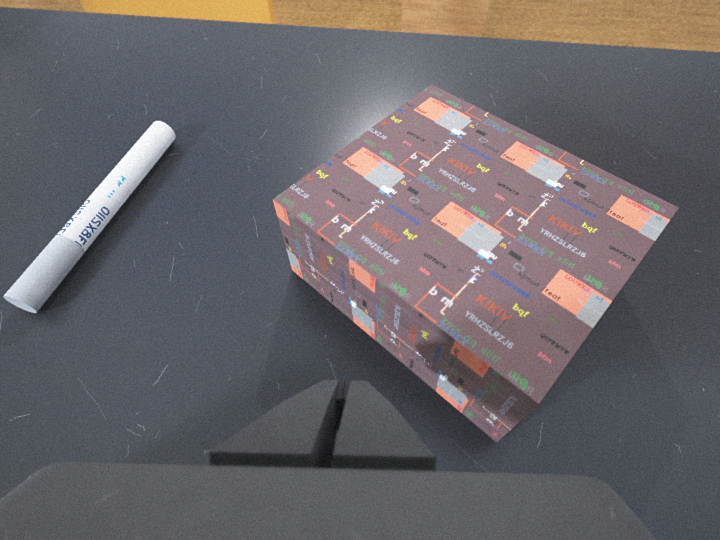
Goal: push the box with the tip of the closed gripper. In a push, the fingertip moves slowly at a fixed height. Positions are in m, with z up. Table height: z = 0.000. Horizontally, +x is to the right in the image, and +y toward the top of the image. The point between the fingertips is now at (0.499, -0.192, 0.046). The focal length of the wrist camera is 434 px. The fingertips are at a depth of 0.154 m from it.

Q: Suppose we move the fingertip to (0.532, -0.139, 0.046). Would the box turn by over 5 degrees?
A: No

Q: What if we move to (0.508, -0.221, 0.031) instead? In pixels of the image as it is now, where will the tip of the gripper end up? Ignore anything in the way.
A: (372, 495)

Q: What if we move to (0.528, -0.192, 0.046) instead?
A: (428, 395)
